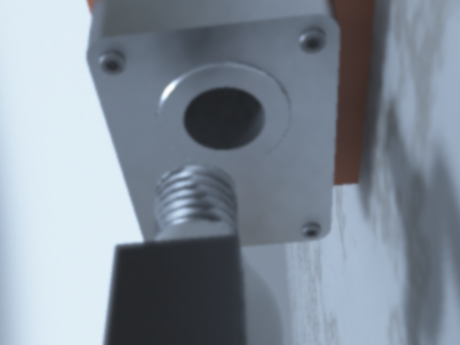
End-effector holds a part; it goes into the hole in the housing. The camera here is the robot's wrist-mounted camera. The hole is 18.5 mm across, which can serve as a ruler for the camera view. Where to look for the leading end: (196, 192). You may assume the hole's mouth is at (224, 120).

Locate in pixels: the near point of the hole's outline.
(224, 86)

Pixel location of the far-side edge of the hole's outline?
(224, 150)

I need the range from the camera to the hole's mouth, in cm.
15.9 cm

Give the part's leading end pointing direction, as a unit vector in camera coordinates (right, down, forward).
[0.00, -0.78, 0.62]

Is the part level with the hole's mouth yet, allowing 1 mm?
No

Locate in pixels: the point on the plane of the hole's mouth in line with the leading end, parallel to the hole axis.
(196, 119)

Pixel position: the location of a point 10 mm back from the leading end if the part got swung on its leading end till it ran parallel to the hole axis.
(196, 229)

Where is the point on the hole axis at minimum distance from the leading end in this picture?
(226, 193)

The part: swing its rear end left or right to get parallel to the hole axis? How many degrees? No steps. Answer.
0°

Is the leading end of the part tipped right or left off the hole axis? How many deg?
0°

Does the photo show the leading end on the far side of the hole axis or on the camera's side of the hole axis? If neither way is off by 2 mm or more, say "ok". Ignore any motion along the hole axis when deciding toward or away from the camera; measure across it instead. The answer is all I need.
ok

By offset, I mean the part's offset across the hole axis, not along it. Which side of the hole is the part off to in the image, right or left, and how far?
Left, 6 mm

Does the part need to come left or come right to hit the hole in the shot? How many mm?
Right, 6 mm

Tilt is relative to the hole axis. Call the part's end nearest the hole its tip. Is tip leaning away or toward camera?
away
